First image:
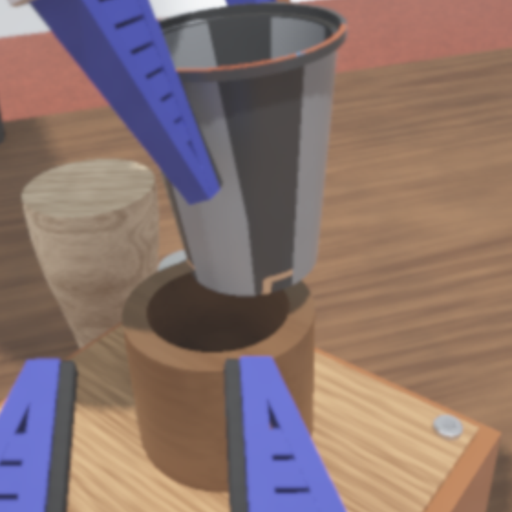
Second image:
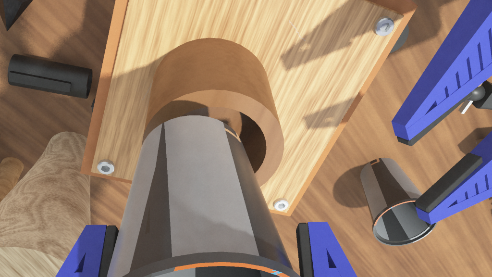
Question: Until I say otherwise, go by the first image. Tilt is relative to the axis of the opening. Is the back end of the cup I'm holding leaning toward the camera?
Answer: Yes.
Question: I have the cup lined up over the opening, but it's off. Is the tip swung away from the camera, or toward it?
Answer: Away from the camera.
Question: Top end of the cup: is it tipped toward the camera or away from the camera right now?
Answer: toward
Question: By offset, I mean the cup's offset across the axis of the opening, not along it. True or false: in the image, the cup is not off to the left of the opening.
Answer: True
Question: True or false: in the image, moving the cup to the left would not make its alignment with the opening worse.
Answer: True
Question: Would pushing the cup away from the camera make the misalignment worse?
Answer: Yes
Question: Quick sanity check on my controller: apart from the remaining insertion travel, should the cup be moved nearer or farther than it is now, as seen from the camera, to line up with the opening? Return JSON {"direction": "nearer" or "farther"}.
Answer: {"direction": "nearer"}
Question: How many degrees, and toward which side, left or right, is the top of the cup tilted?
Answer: 3 degrees, left
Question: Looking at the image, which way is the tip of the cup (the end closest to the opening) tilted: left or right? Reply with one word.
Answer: right
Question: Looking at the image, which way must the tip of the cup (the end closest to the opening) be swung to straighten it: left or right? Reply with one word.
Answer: left
